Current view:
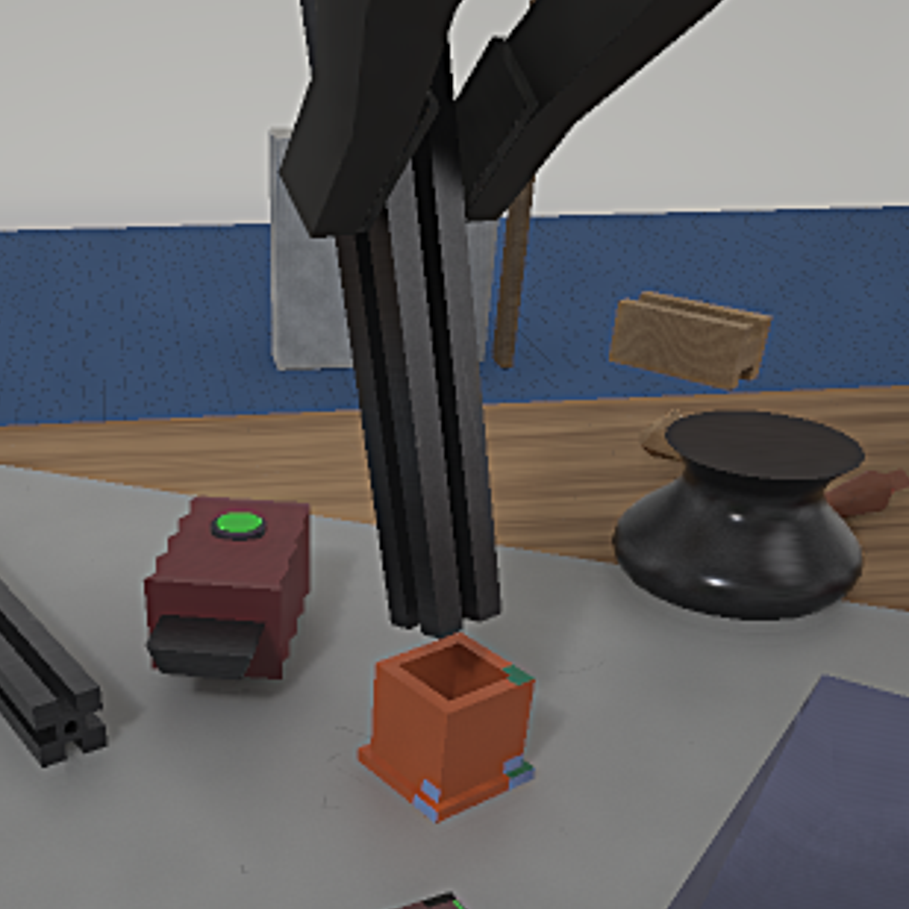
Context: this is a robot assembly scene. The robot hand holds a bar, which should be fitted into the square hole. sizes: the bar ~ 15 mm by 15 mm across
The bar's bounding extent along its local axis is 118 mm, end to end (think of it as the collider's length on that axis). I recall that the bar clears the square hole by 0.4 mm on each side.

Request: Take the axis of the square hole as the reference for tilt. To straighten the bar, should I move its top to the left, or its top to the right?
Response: Top to the right
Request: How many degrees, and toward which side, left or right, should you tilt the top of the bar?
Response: 12 degrees, right
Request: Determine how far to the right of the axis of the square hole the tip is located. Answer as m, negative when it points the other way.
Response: -0.003
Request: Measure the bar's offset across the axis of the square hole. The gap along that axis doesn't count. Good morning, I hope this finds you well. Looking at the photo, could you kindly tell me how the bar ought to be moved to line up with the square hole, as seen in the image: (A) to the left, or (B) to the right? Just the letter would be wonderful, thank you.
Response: B
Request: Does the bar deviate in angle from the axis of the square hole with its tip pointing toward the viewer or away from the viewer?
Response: toward
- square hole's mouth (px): (454, 670)
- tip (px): (445, 618)
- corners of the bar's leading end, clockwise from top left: (391, 624), (450, 599), (502, 613), (440, 639)
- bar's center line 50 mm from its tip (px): (412, 336)
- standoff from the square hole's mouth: 0.011 m
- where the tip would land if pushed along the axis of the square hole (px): (441, 668)
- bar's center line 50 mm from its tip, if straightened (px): (472, 341)
